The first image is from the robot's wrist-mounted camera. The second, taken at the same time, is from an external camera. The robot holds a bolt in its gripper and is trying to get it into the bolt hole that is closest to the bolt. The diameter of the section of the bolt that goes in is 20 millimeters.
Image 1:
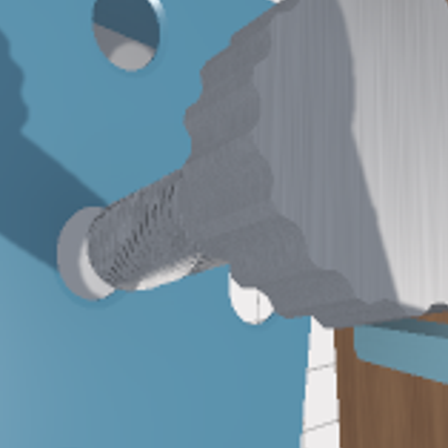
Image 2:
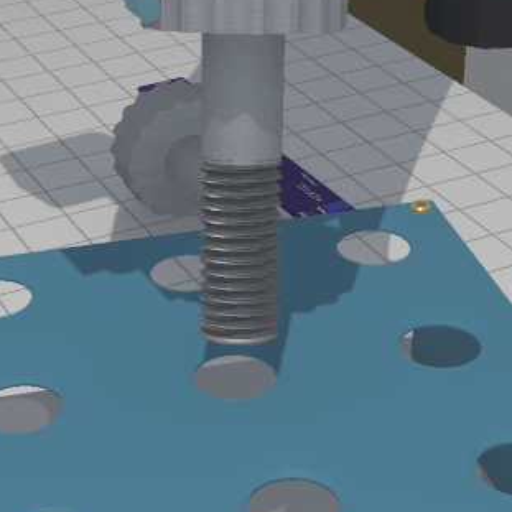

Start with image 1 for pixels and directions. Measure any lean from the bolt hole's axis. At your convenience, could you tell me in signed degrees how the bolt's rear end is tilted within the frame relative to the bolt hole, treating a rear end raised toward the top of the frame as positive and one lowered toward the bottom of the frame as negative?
+8°

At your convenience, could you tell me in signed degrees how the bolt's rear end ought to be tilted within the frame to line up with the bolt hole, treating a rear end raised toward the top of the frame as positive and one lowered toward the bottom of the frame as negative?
-8°

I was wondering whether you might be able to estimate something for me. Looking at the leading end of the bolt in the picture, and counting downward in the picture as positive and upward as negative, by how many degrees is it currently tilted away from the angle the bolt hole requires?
+8°

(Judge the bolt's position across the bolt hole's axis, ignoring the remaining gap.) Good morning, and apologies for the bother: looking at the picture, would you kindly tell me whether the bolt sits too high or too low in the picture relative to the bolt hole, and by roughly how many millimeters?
Too high, by 1.2 mm

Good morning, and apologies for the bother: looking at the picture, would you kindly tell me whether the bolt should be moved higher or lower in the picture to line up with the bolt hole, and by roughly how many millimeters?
Lower, by 1.2 mm

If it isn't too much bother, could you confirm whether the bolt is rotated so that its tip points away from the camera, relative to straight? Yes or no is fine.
Yes

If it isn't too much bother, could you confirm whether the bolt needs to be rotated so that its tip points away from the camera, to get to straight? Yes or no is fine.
No

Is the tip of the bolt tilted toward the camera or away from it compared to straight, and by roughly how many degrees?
Away from the camera, 16°
